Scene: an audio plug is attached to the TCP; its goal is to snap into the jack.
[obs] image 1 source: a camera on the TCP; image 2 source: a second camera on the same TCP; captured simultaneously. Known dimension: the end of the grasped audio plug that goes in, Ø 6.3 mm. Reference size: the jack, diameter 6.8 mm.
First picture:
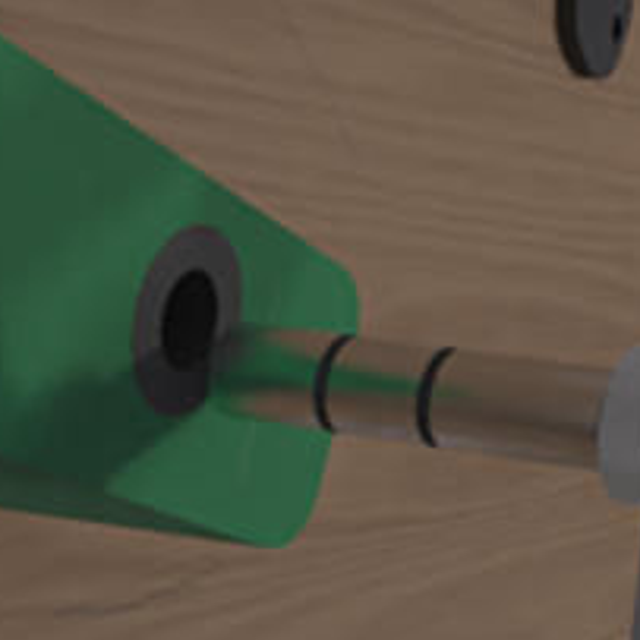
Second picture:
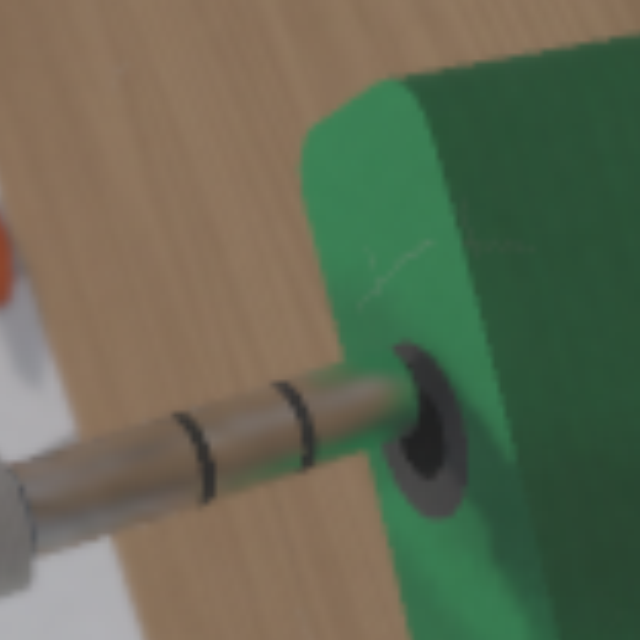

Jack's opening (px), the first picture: [189, 319]
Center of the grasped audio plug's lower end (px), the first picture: [225, 367]
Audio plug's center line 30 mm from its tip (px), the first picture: [633, 423]
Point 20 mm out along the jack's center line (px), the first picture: [466, 351]
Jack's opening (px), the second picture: [420, 431]
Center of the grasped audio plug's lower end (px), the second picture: [403, 388]
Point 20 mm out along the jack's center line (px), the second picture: [159, 497]
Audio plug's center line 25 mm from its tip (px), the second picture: [74, 495]
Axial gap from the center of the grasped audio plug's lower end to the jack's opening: 1.7 mm
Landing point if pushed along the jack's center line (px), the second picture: [424, 383]
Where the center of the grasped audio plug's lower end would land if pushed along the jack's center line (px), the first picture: [202, 364]
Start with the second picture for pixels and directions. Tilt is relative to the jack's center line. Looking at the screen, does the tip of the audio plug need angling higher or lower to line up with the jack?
Lower
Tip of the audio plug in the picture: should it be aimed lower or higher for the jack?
lower
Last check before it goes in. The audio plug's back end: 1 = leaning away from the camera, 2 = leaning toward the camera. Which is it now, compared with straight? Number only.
2
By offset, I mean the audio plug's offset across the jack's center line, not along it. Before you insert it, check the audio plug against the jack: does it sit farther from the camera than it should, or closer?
Closer
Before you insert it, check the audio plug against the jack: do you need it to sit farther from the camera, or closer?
Farther
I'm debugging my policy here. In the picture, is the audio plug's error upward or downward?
Upward
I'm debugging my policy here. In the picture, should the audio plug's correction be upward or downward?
Downward
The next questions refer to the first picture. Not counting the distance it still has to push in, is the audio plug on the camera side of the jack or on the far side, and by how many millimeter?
On the far side, 2.6 mm.
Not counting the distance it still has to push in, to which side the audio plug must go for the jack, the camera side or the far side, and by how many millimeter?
To the camera side, 2.6 mm.
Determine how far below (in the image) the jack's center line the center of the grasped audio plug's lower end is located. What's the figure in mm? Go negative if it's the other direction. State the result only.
2.8
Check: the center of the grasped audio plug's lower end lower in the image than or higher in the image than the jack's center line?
Lower
